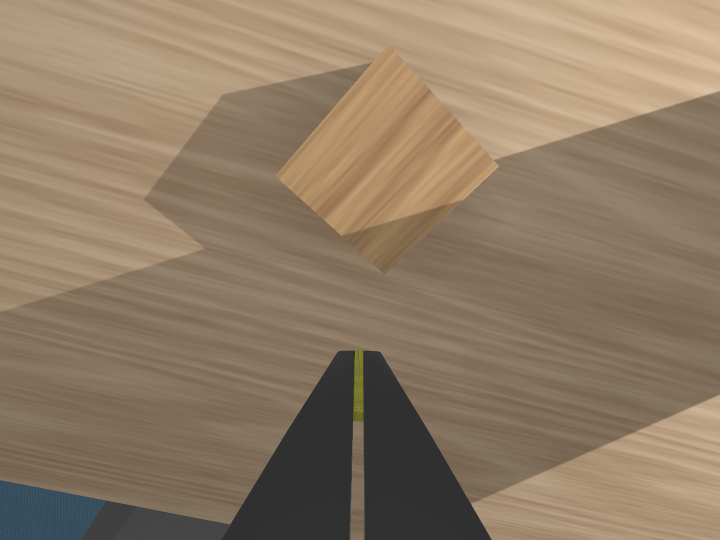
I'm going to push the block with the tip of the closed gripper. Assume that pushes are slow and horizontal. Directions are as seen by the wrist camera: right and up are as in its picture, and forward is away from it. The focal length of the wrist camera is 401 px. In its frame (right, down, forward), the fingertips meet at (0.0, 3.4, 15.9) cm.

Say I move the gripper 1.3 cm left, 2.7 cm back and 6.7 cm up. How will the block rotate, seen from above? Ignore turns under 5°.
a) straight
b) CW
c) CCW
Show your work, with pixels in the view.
The push goes from (359, 354) to (320, 169).
In the view, it goes mostly up.
The center of mass is at (383, 162). Projected to the push's height, it's at (384, 167).
The push's line passes left of the center of mass.
Pushing up, left of the center of mass, turns it clockwise.
Answer: b

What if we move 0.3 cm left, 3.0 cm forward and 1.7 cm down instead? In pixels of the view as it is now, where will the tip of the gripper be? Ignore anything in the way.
(353, 376)

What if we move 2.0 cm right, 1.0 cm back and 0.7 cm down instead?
(412, 379)
